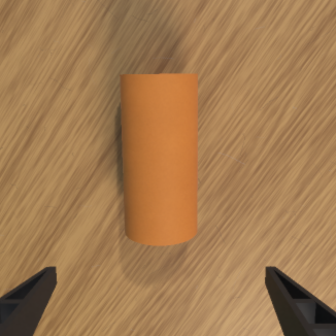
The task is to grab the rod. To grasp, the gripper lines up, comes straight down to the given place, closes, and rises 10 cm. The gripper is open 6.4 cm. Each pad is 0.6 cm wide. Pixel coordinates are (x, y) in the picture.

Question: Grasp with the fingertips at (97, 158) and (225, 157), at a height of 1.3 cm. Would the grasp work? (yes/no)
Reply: yes
